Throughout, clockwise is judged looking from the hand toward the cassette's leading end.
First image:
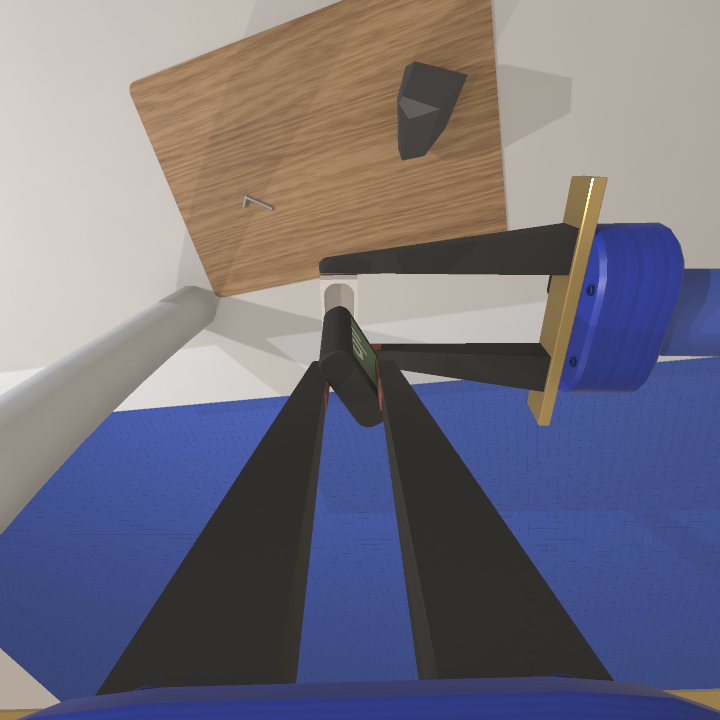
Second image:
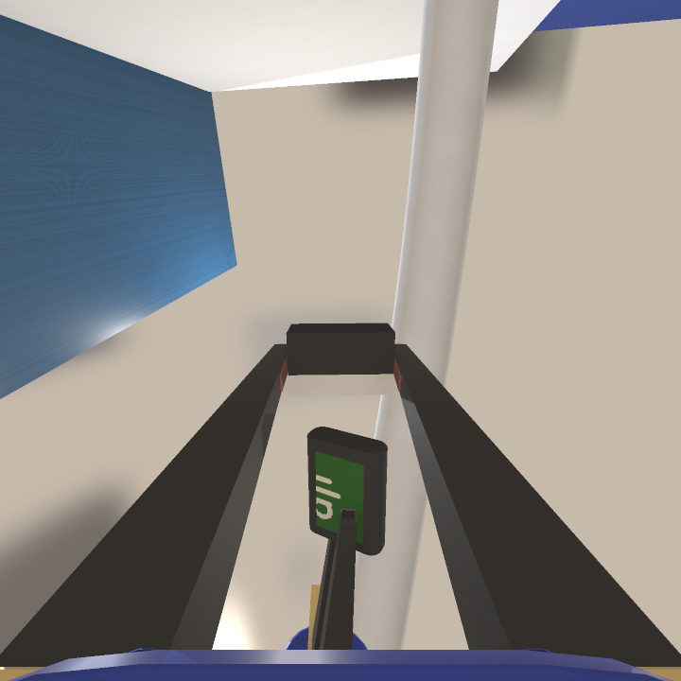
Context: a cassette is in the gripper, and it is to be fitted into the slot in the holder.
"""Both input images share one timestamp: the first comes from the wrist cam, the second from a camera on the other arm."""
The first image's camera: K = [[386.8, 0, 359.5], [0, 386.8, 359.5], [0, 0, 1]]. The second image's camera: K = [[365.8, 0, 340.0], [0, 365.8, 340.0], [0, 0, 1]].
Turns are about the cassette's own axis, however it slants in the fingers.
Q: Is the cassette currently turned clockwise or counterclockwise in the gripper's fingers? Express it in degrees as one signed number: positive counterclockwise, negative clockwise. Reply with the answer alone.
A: 30.2
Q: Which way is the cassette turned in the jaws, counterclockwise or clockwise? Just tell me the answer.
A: counterclockwise
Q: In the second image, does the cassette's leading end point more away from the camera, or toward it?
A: toward
